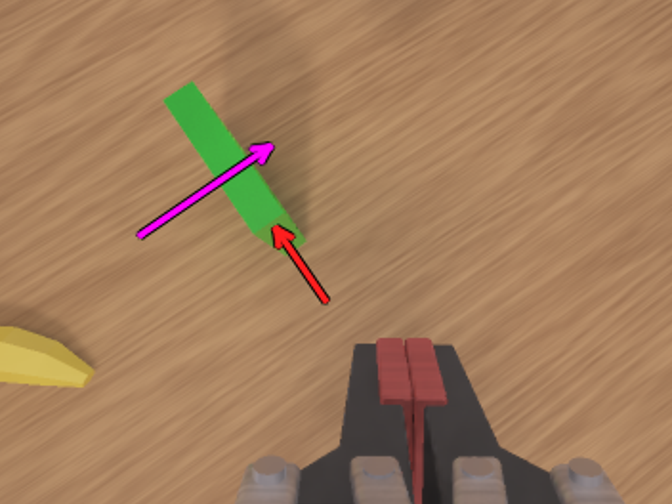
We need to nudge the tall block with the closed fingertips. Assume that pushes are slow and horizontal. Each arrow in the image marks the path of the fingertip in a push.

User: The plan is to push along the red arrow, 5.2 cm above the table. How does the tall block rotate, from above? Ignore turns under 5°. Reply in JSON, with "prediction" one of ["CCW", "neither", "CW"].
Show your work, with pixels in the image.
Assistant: The push goes from [325, 300] to [276, 229].
In the image, it goes mostly up.
The center of mass is at [246, 182].
The push's line passes through the center of mass.
Pushing up, through the center of mass, slides it with almost no turn.
Answer: {"prediction": "neither"}
